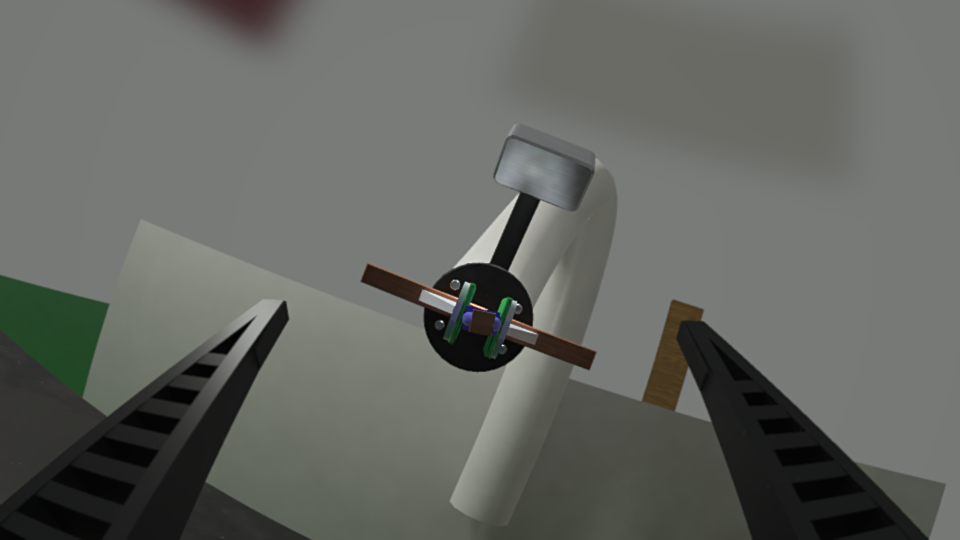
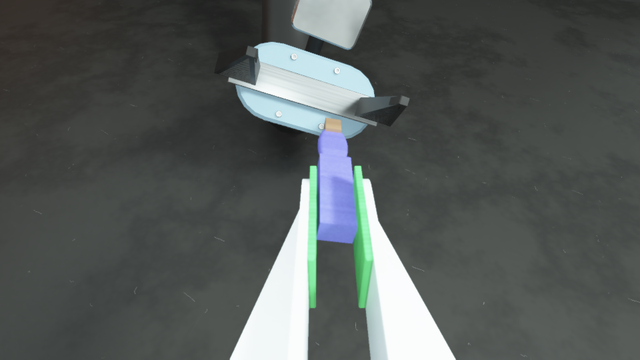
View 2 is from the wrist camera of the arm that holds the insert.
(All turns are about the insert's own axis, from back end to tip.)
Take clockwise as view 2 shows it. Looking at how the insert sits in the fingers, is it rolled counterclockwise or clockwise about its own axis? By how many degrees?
clockwise, 10°
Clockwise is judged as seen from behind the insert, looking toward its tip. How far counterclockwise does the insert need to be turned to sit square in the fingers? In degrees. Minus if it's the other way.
10
